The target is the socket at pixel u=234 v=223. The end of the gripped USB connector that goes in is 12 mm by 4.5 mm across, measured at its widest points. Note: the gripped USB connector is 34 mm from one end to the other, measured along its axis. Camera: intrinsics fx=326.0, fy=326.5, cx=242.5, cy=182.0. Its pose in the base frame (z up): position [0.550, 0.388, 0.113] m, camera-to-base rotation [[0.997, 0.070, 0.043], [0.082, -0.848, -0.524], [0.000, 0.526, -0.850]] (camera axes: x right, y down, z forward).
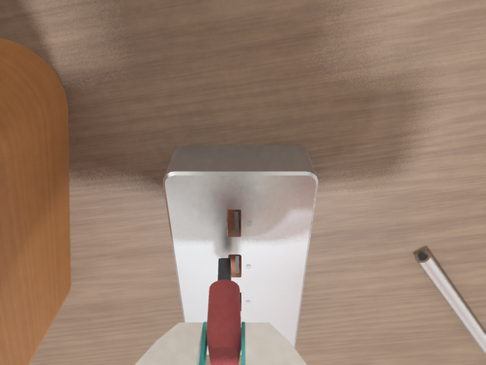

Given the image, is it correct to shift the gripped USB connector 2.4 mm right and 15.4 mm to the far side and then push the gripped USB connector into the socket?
Not yet. That move goes the wrong way. Swing the gripped USB connector's rear end 2° left, pivoting on its leading end. Shift the gripped USB connector 2.4 mm right and 15.4 mm to the near side. Then guide it straight in.

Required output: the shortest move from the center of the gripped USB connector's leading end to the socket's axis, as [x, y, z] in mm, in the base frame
[2.1, 15.5, 0.0]

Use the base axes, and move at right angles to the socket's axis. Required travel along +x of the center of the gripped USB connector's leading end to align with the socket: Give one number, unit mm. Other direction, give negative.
2.1

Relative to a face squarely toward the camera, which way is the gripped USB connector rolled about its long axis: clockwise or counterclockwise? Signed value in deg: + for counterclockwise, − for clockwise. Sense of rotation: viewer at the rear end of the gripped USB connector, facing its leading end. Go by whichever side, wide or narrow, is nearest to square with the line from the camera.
2

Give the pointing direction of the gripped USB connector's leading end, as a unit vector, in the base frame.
[-0.04, 0.00, -1.00]

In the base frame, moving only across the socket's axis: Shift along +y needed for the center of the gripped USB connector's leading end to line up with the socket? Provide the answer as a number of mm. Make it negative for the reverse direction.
15.5

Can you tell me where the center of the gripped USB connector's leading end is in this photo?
(225, 269)

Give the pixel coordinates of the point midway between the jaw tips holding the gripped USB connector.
(224, 328)

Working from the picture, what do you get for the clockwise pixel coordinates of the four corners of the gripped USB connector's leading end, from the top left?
(218, 257), (230, 257), (231, 280), (219, 280)

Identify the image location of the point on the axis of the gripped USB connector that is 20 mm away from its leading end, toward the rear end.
(224, 317)

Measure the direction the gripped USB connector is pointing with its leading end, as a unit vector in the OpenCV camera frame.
[-0.04, -0.53, 0.85]

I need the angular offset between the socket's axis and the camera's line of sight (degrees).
39°

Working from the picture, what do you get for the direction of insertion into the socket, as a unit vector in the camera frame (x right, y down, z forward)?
[0.00, -0.53, 0.85]

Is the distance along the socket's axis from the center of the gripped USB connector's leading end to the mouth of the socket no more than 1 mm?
no

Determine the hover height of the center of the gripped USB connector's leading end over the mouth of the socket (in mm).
7.5 mm

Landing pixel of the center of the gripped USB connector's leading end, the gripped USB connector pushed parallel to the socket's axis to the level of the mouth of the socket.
(226, 254)

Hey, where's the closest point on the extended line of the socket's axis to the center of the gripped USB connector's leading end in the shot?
(233, 237)
